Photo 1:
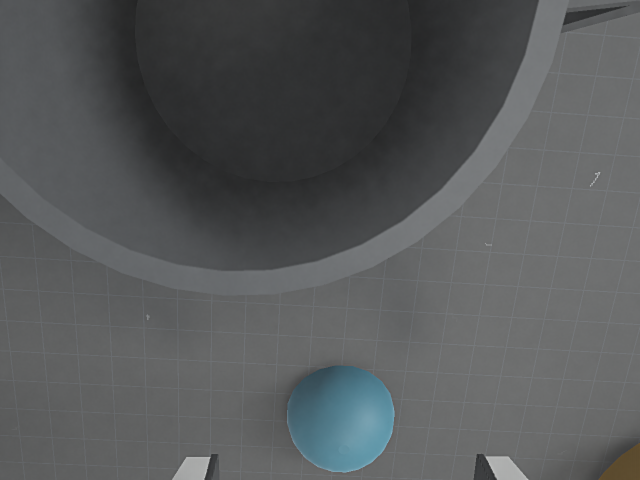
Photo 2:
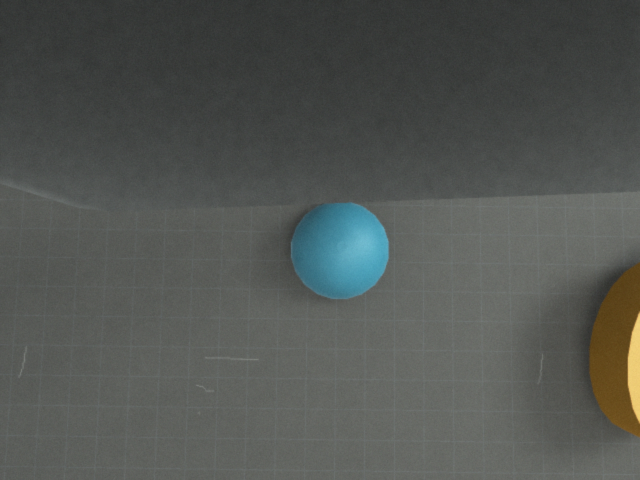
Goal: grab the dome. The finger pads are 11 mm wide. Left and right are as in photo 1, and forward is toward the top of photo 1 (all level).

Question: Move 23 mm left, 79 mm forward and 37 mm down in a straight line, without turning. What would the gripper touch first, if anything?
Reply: The mug
